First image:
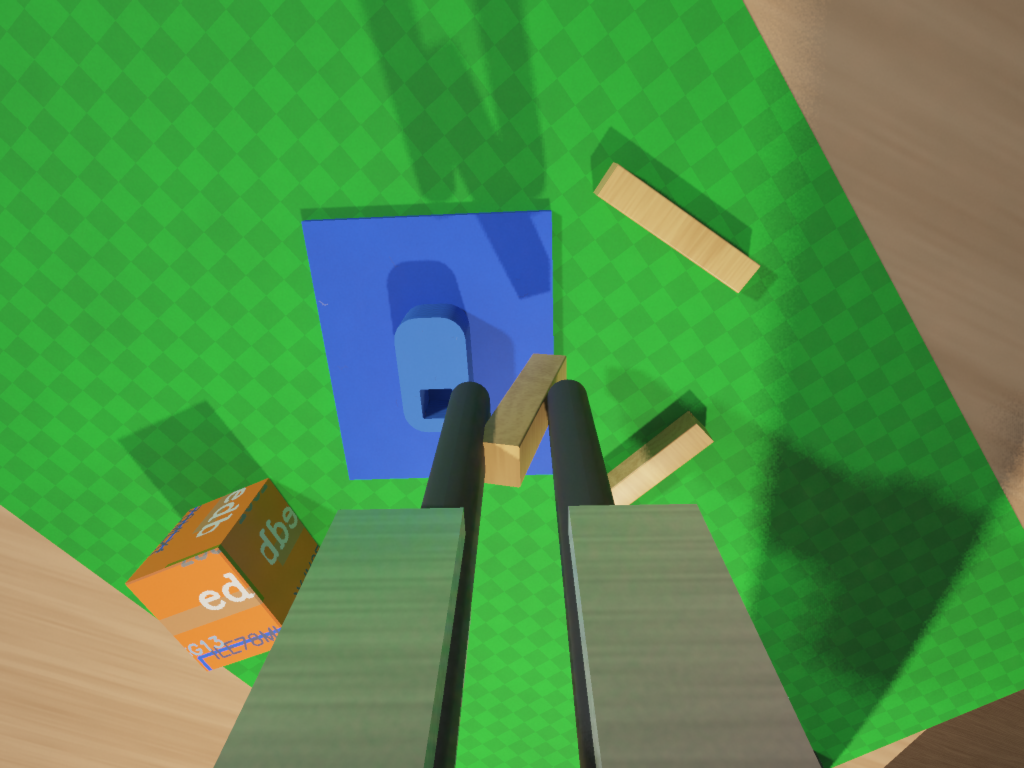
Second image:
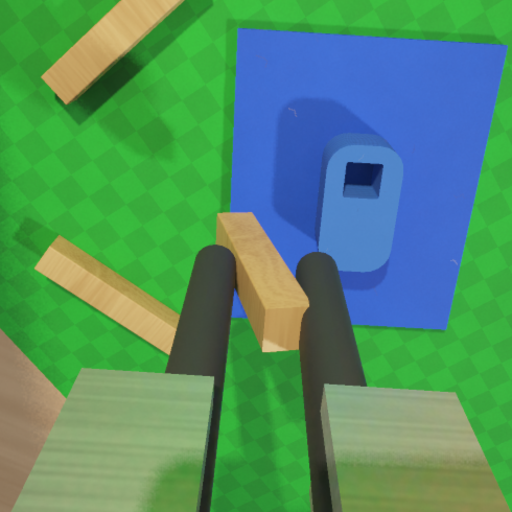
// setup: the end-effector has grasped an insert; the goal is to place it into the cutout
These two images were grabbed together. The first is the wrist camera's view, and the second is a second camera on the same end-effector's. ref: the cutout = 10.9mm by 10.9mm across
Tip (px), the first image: (549,370)
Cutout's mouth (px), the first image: (437,403)
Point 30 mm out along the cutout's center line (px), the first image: (423,450)
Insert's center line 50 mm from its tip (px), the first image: (503,452)
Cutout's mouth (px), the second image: (362,180)
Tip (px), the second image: (234,229)
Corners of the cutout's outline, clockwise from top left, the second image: (346,161), (383,164), (378,199), (342,197)
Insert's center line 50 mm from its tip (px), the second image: (281,316)
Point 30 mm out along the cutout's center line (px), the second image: (380,216)
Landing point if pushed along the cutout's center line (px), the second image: (235,218)
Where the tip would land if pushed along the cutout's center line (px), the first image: (548,359)
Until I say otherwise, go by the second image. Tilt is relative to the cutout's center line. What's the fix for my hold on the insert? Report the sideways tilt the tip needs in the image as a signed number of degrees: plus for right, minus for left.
14°
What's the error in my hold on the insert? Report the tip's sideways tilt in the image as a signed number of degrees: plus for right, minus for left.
-14°
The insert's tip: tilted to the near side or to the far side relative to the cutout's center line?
Near side
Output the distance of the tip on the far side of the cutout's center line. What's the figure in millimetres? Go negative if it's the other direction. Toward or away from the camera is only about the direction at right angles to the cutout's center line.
5.9
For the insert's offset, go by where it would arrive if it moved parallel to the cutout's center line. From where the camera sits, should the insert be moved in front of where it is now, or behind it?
in front
